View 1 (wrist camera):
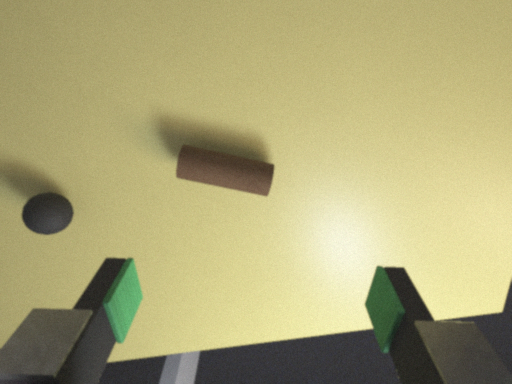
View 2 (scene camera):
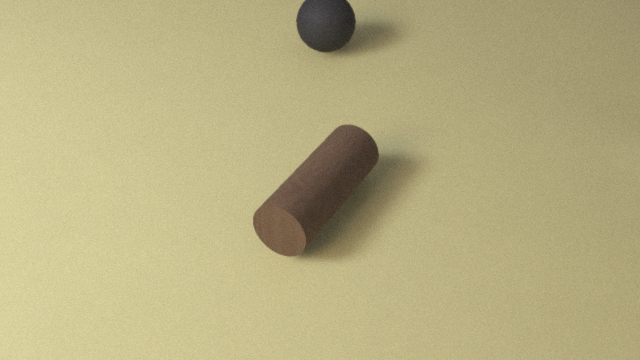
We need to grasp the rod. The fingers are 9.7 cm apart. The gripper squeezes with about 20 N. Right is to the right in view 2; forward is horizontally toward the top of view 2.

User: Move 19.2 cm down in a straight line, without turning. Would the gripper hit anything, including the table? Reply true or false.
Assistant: false
